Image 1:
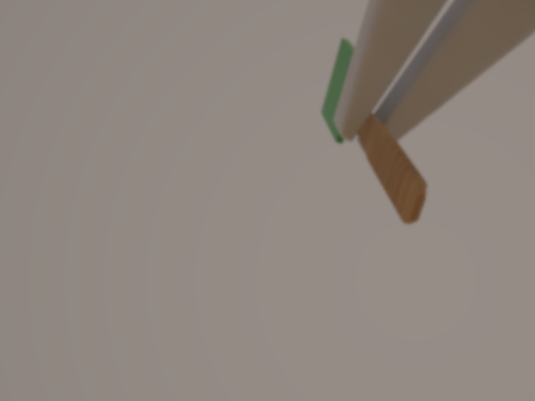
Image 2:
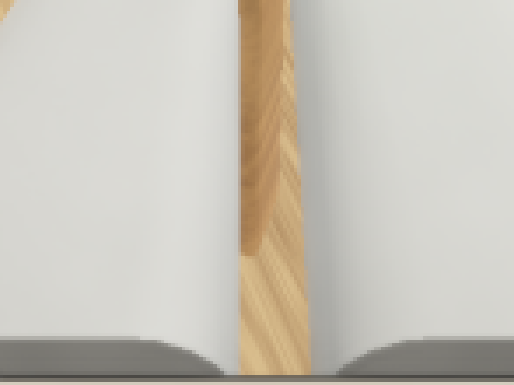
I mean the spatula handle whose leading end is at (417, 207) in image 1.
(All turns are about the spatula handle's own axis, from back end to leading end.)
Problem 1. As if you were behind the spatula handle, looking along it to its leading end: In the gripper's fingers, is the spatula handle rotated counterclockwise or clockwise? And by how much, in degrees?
clockwise, 18 deg

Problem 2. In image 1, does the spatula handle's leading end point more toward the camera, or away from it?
toward

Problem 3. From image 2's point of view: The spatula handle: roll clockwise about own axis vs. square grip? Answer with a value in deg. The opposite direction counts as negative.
18

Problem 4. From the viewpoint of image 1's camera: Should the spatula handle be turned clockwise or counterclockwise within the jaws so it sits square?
clockwise

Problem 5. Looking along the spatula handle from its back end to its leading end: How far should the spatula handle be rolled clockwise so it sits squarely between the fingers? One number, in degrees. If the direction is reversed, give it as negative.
-18

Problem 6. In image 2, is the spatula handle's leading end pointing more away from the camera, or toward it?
away
